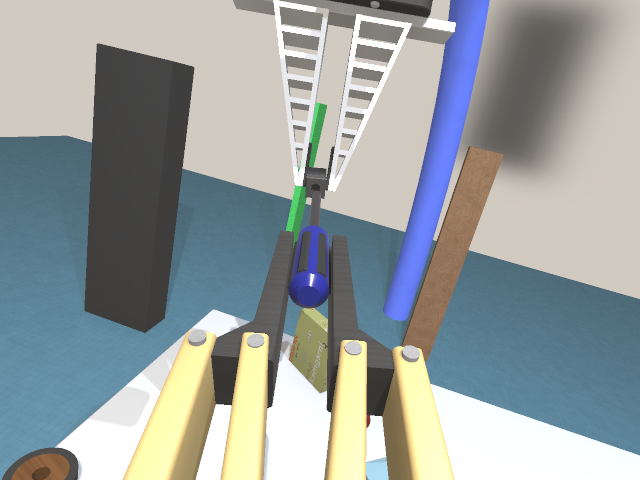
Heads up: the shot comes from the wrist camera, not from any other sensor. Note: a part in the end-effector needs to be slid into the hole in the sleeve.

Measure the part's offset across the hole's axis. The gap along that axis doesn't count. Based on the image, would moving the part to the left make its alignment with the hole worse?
No

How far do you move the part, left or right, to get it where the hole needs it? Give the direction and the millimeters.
0.9 mm left

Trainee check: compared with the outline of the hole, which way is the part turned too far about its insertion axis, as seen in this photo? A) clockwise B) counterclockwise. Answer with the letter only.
B

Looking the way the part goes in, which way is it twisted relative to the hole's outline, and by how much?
Counterclockwise, 18°

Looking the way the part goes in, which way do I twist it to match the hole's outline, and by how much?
Clockwise, 18°

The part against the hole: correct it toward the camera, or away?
toward the camera

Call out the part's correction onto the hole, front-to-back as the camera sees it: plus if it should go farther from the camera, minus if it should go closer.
-3.6 mm
